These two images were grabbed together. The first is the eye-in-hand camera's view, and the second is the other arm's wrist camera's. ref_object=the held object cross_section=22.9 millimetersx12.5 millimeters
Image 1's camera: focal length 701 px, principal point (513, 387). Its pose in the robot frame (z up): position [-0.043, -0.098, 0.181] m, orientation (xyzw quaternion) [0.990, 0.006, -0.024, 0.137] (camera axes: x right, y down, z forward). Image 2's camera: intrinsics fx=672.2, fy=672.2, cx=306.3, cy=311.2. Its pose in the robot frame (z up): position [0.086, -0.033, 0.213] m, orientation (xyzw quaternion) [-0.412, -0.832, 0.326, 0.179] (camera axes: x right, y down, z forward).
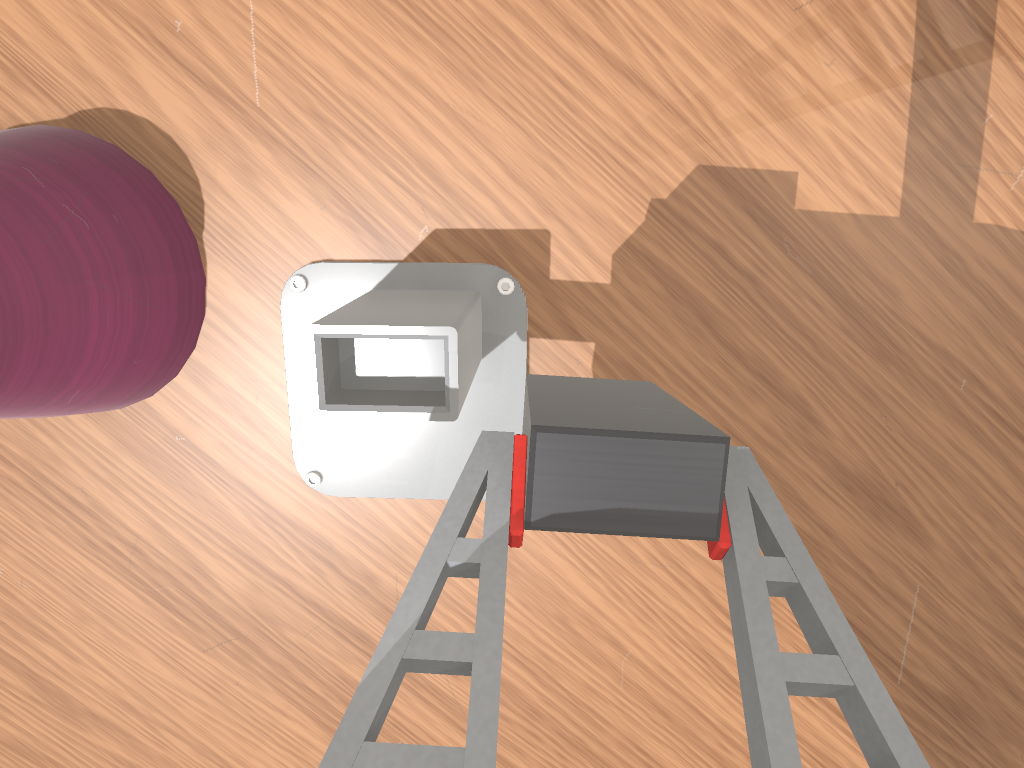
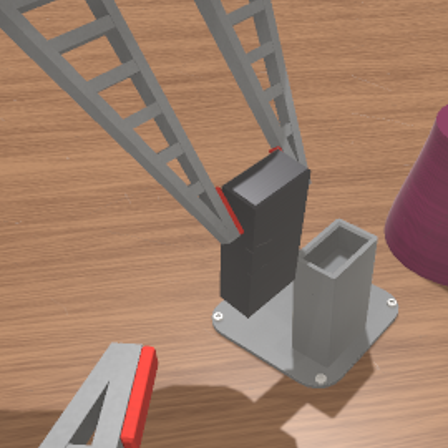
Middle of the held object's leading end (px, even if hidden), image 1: (585, 410)
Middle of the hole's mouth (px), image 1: (382, 373)
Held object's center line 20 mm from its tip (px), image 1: (598, 433)
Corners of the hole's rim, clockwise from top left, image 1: (319, 338), (443, 340), (444, 408), (324, 405)
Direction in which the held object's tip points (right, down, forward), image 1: [0.01, -0.14, 0.99]
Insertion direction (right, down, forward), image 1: [0.05, -0.27, 0.96]
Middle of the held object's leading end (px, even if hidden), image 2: (257, 289)
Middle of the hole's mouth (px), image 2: (336, 247)
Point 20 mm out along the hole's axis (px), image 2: (339, 203)
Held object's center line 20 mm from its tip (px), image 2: (261, 248)
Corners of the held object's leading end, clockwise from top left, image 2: (223, 298), (267, 263), (291, 281), (247, 317)
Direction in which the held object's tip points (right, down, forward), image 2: [-0.11, 0.60, 0.79]
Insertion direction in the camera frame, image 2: [-0.03, 0.69, 0.72]
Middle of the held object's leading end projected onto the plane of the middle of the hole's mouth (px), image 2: (258, 300)
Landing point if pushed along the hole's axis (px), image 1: (584, 402)
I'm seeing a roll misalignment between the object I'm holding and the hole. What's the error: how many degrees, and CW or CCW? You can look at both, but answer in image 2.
3° CW
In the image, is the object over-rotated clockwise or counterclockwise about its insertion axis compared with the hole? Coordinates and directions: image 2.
clockwise
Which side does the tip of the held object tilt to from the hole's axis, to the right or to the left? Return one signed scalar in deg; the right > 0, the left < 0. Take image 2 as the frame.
-5
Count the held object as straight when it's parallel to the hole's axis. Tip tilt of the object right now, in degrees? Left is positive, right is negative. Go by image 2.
+5°
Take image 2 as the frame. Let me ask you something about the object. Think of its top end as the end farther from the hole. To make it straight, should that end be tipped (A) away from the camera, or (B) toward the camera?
A
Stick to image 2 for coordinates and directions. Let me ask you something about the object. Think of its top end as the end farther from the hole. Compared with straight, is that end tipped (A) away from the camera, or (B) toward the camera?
B
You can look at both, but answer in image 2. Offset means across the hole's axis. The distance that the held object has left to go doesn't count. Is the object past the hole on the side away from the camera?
No
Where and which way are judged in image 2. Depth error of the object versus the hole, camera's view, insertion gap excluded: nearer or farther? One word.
nearer
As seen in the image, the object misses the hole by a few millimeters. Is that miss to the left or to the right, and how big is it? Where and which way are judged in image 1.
To the right, 38.5 mm
